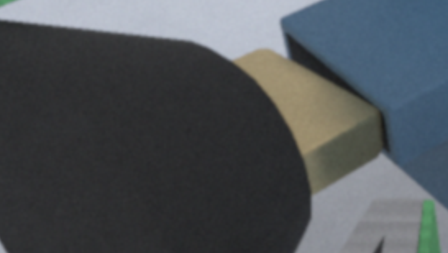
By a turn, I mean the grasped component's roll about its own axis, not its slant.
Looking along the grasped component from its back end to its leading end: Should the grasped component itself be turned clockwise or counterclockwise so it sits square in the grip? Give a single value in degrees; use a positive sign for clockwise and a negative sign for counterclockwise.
-26
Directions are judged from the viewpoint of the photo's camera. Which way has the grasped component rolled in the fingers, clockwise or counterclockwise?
clockwise
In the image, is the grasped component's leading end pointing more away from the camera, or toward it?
away
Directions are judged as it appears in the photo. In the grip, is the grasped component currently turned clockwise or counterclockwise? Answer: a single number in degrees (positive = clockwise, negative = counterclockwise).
26
